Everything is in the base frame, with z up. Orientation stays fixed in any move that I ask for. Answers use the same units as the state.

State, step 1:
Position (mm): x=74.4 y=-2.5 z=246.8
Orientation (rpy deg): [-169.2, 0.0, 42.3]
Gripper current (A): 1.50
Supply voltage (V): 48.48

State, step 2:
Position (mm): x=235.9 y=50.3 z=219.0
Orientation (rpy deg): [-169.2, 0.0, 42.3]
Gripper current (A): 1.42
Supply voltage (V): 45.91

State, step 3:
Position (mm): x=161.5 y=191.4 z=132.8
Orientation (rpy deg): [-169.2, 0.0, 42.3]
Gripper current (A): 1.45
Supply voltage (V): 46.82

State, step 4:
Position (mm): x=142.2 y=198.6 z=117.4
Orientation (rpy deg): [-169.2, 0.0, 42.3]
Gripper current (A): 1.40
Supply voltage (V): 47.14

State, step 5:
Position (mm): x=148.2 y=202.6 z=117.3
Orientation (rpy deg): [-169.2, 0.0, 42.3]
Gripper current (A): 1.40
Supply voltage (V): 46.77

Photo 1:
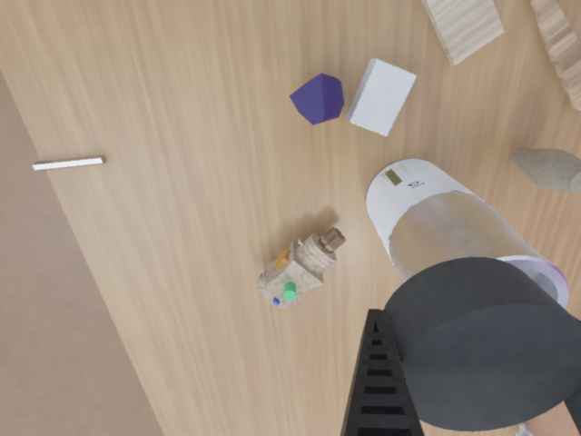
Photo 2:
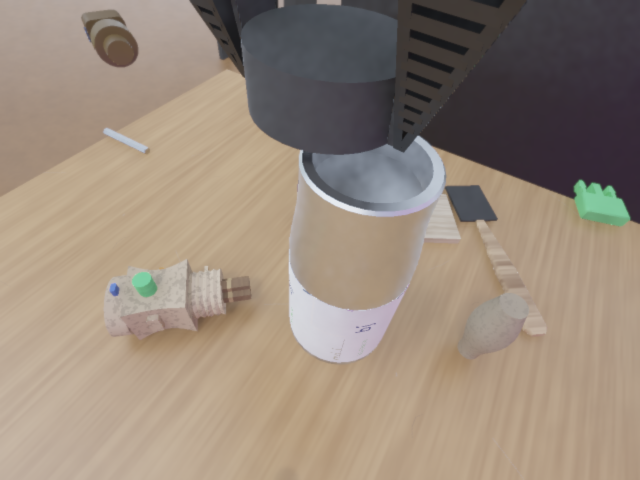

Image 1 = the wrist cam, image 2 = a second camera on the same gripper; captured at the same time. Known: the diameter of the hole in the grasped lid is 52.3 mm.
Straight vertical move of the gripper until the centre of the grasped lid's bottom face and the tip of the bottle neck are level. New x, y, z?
x=148.2 y=202.6 z=107.8
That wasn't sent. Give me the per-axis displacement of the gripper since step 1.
x=73.8 y=205.1 z=-129.5
